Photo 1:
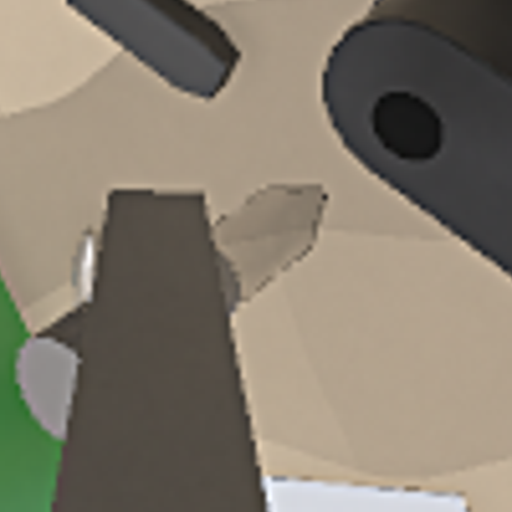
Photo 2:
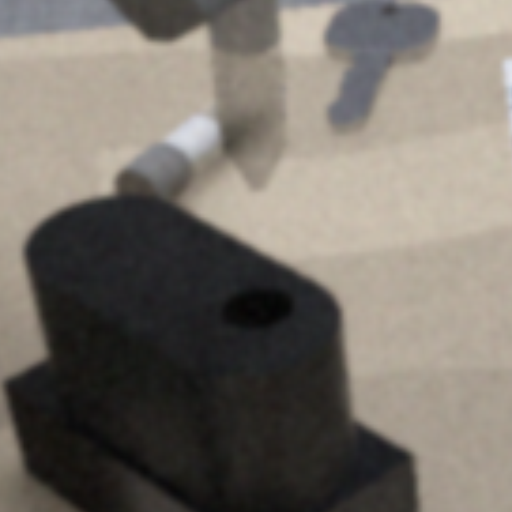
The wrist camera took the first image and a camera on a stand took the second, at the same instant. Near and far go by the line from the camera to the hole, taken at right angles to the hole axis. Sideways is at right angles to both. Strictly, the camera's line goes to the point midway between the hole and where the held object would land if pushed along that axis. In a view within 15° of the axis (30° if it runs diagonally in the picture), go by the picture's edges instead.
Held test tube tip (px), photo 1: [318, 195]
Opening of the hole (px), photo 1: [407, 126]
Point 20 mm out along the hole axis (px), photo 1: [338, 207]
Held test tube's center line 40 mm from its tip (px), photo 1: [97, 361]
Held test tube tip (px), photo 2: [258, 186]
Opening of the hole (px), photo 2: [258, 307]
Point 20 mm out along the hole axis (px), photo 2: [239, 178]
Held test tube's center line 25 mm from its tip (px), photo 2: [243, 14]
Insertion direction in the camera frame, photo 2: [0.02, 0.78, 0.63]
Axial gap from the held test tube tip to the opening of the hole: 19.4 mm
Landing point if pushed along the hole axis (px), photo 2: [275, 312]
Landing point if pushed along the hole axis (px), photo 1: [387, 118]
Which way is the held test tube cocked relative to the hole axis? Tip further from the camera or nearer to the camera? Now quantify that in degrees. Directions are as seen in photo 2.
Further, 7°
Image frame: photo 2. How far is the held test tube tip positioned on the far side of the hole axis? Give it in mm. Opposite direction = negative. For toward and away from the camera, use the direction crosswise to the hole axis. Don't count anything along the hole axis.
-1.7
